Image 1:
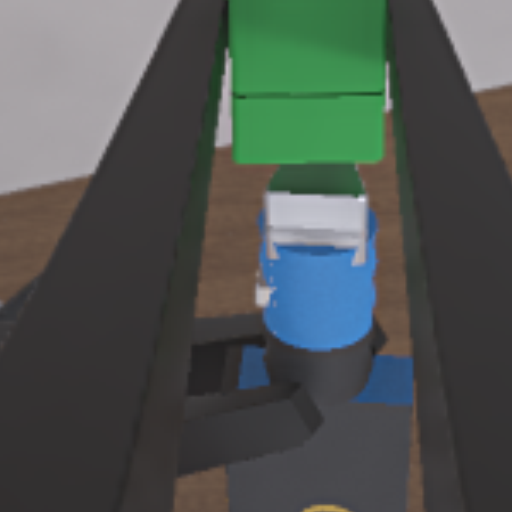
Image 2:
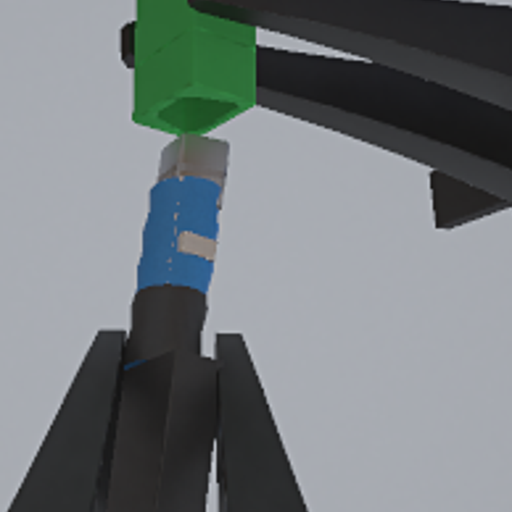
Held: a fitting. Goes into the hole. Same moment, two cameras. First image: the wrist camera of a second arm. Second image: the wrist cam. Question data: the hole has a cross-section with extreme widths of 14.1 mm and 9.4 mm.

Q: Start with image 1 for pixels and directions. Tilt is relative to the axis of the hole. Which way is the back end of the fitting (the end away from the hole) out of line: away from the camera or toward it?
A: Away from the camera
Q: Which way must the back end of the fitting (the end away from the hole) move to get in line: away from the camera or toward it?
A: Toward it
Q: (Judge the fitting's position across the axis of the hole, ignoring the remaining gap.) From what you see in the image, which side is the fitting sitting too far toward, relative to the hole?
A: The right
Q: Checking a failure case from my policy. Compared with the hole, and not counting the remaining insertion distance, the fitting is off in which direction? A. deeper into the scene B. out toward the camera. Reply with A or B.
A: B
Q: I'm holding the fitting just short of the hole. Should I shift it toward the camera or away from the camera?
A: I should shift it away from the camera.
